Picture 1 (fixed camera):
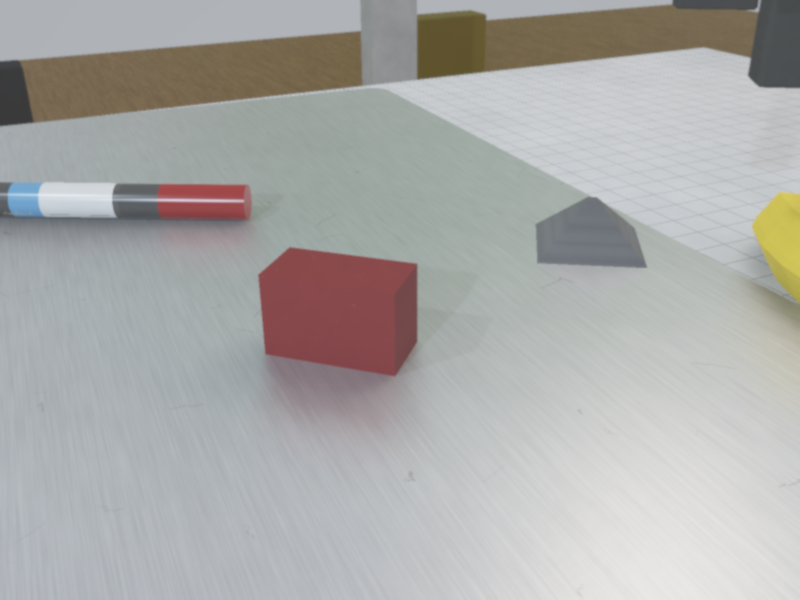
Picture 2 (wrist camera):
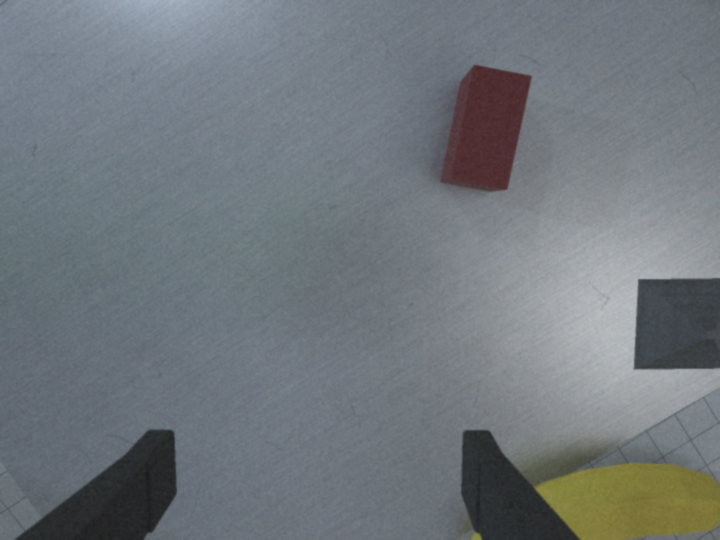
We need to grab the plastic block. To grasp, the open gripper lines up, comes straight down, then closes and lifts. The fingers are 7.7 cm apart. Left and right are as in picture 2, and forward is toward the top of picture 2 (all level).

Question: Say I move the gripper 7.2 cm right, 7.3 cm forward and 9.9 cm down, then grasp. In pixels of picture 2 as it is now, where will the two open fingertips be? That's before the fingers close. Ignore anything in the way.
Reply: [411, 196] and [587, 196]

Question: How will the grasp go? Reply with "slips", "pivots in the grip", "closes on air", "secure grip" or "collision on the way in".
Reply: secure grip

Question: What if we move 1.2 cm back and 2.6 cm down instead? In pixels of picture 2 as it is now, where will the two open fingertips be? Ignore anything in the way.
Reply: [205, 461] and [445, 461]

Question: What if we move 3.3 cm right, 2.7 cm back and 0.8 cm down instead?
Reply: [301, 538] and [565, 538]
